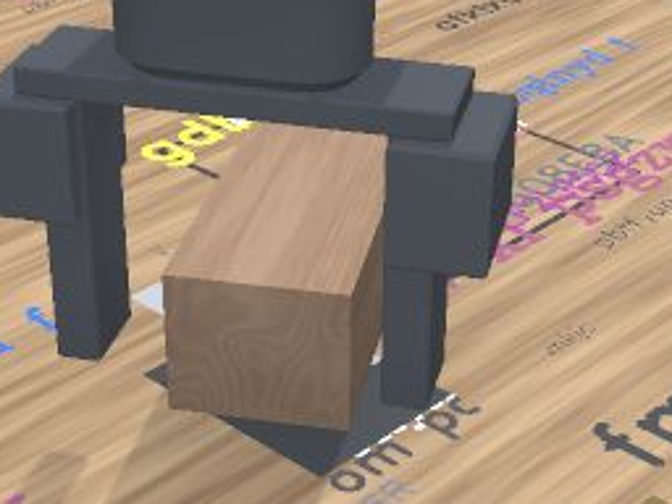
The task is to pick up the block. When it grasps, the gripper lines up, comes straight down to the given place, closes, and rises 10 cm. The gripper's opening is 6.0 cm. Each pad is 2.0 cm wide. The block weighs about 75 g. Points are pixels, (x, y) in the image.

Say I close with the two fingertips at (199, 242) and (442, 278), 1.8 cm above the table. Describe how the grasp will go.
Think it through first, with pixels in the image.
Way in: clear.
The fingers overlap it by 1.7 cm from their tips.
Width at the pads: 4.1 cm
Once gripped, the pads press on it head-on.
Weight: about 75 g
Center of mass: (301, 255), 0.2 cm horizontally from the middle of where it's gripped
The pads can hold that.
Answer: It's held firmly, and lifts cleanly.
